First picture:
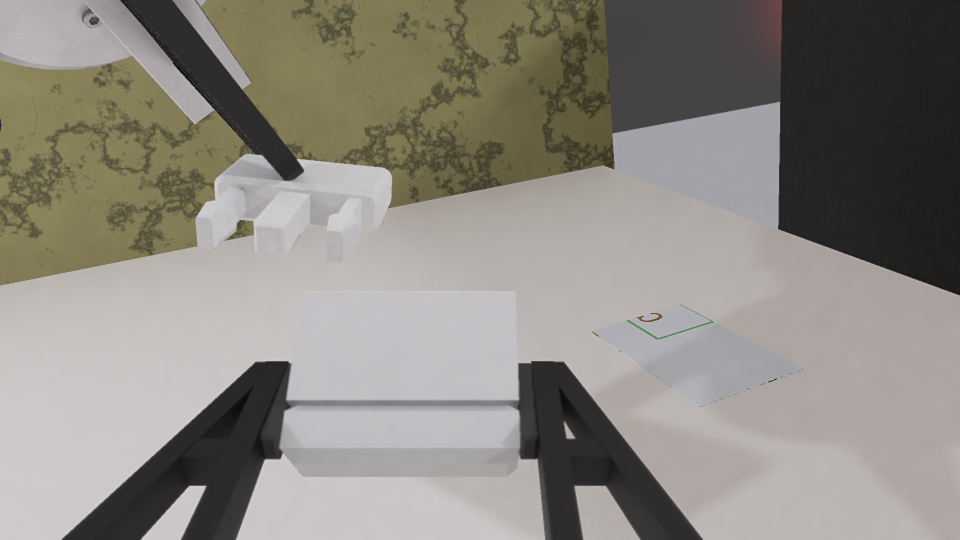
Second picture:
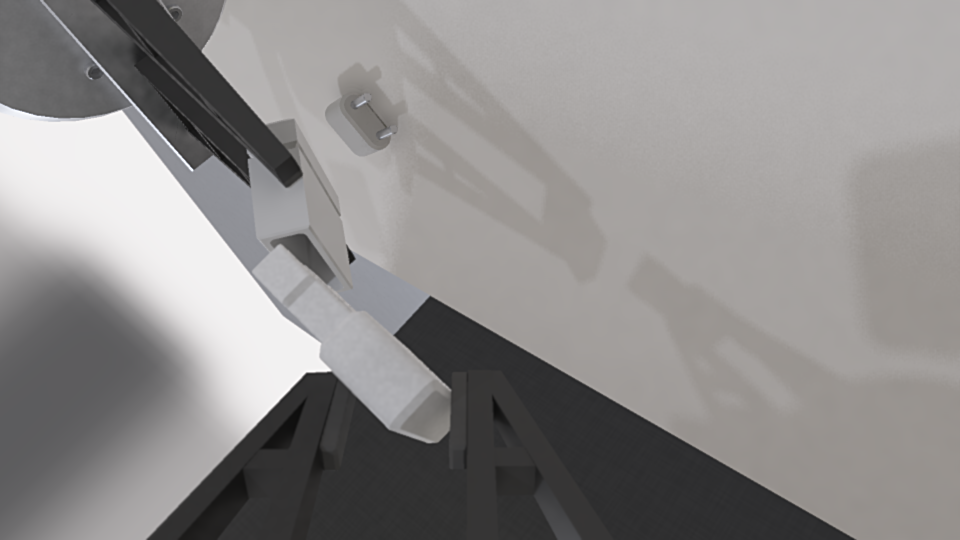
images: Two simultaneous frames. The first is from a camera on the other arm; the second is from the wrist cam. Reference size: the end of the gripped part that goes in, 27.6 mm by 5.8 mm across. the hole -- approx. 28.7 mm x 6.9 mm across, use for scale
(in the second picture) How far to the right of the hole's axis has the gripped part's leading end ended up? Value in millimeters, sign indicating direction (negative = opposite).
-2.7
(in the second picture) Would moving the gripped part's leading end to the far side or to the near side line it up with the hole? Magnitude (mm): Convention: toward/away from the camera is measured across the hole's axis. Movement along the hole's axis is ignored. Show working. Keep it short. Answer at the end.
The second picture: leading end at (296, 281), hole at (309, 267)
The first picture: leading end at (269, 240), hole at (411, 305)
Let g be the gap along the axis, d the offset away from the second picture's camera, and s the offset to the right in the second picture
s ≈ -2.7 mm
In the second picture it looks 2.0 mm out along the axis: 0.9 g + 0.44 d = 2.0
In the first picture it looks -24.4 mm across the axis (right is positive): 0.94 d + 0.35 s = -24.4
Solving: g = 14.4 mm, d = -25.0 mm
Answer: 25.0 mm to the far side
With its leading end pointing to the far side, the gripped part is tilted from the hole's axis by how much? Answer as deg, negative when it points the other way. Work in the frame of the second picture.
6
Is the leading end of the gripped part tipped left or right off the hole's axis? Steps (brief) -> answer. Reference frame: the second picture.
Leading end at (296, 281)
30 mm back along its center line: (427, 410)
If it were straight, that would be at (320, 469)
The difference has a component of 113.5 px right
At about 6.95 px/mm, that's 113.5 / 6.95 = 16.3 mm
Its back end leans asin(16.3 / 30) = 33° that way, so its leading end points left
Answer: left
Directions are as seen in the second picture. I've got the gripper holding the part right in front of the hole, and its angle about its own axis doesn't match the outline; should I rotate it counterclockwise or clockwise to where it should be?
Rotate it 4° clockwise.
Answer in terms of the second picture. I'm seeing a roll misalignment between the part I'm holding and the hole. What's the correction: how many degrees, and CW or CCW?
4° CW
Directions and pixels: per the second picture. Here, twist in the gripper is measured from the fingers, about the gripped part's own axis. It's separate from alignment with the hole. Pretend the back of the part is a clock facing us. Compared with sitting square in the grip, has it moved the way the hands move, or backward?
It has moved backward, 10°.
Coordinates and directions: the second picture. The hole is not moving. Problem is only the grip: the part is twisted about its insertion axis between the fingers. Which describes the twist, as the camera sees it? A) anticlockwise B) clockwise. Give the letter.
A
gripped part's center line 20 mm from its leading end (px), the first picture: (301, 199)
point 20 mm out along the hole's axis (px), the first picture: (417, 200)
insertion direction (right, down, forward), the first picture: [0.00, 0.86, -0.51]
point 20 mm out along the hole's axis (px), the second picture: (323, 361)
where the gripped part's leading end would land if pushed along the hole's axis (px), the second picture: (286, 204)
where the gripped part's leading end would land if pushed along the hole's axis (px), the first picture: (256, 315)
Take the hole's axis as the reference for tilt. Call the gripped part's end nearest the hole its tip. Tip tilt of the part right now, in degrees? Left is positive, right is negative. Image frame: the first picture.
+10°
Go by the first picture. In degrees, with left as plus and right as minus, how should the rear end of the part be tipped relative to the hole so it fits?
+10°
